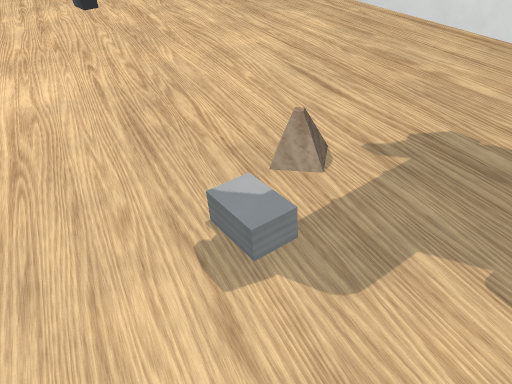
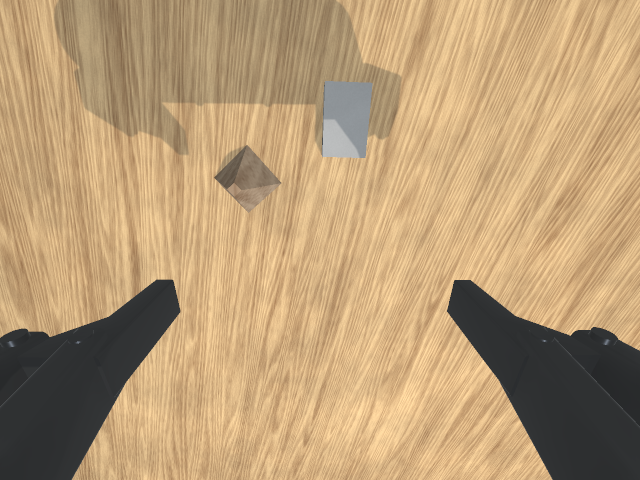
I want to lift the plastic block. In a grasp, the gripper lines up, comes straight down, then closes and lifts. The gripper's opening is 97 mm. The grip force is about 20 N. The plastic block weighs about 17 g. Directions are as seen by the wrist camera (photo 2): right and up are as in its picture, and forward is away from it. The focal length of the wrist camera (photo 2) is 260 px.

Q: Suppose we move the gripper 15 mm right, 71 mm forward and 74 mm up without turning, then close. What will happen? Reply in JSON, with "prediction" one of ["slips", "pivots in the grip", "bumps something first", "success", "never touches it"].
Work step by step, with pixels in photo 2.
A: Open fingertips: (264, 153) and (418, 155)
Their height above the table: 9 mm
Way in: clear.
The fingers overlap it by 9 mm from their tips.
Width at the pads: 25 mm
Once gripped, the pads press on it head-on.
Weight: about 17 g
Center of mass: (344, 122), 17 mm horizontally from the middle of where it's gripped
The pads can hold that.
Answer: {"prediction": "success"}

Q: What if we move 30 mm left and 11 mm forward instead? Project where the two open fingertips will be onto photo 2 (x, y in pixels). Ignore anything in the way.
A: (115, 290) and (360, 290)

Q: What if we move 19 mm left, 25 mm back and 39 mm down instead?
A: (52, 467) and (427, 462)

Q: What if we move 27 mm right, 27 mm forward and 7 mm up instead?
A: (269, 268) and (478, 269)

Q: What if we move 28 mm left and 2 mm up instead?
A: (97, 290) and (372, 290)
